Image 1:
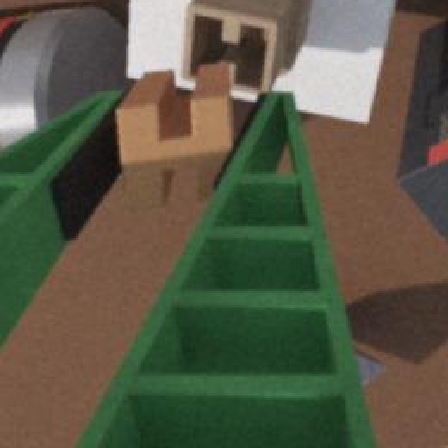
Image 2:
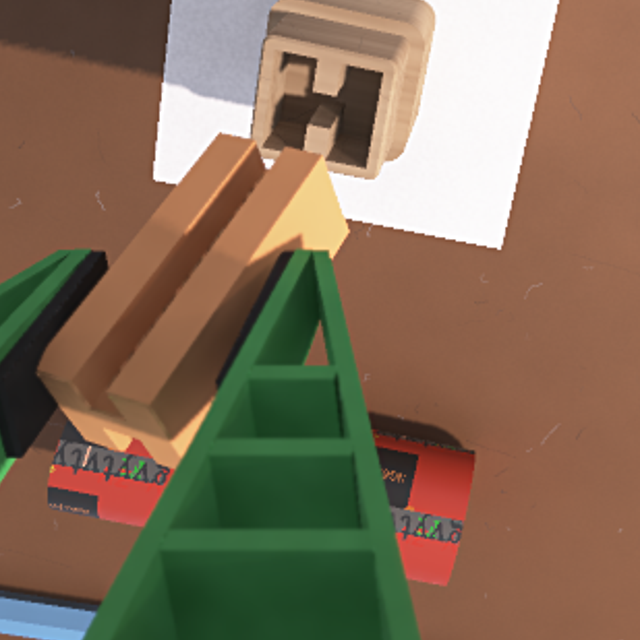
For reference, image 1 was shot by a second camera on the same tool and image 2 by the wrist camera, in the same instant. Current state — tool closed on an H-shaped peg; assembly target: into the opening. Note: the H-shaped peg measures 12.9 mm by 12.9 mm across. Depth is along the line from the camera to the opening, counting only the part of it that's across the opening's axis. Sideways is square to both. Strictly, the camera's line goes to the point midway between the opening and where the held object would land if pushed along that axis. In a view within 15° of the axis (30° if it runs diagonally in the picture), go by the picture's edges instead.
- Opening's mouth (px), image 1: (228, 52)
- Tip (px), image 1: (190, 106)
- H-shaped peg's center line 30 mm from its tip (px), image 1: (178, 152)
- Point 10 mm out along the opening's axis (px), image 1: (210, 83)
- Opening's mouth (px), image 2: (321, 110)
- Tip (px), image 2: (286, 181)
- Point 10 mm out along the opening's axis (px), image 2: (302, 141)
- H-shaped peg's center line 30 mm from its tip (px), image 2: (119, 417)
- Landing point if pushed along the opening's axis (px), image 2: (324, 119)
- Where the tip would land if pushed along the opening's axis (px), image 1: (226, 47)
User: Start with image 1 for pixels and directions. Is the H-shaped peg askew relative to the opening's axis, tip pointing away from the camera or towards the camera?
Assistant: Away
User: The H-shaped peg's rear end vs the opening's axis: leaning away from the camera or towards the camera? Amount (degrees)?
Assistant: Towards, 30.5 deg
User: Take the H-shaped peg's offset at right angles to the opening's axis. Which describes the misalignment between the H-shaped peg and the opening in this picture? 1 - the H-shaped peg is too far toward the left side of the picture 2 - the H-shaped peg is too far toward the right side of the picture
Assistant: 1
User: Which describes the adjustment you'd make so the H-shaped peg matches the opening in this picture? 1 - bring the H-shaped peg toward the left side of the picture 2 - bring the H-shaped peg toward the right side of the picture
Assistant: 2
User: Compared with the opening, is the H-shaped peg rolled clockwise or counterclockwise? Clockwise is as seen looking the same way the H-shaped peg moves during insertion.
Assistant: Counterclockwise
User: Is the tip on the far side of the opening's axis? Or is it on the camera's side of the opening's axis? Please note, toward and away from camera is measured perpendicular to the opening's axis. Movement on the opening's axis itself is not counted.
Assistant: Camera's side
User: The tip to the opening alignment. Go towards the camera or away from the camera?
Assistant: Away
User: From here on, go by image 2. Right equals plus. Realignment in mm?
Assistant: -1 mm
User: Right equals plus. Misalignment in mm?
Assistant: 1 mm
